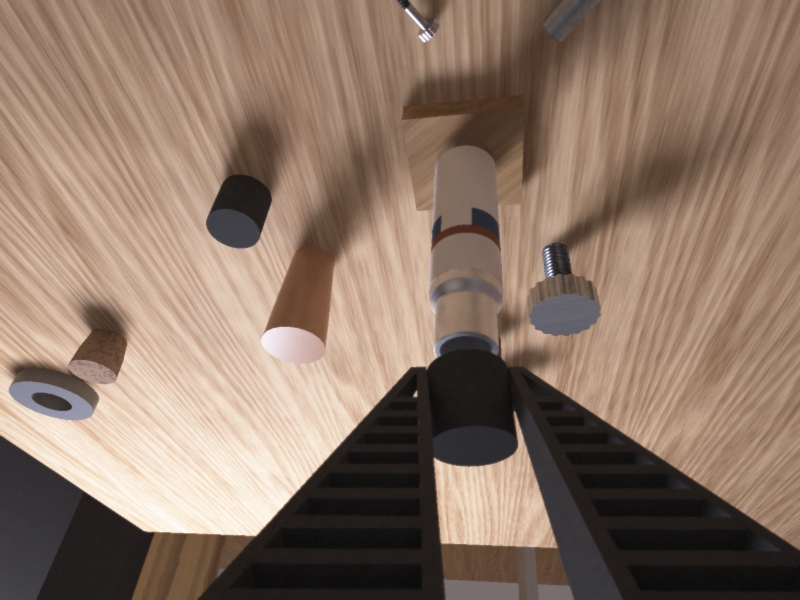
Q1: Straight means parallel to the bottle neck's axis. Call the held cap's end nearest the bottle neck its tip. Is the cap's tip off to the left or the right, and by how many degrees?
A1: The left, 4°

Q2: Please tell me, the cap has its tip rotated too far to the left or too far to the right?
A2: Too far to the left.

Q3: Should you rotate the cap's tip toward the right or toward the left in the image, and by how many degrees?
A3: Toward the right, 4°
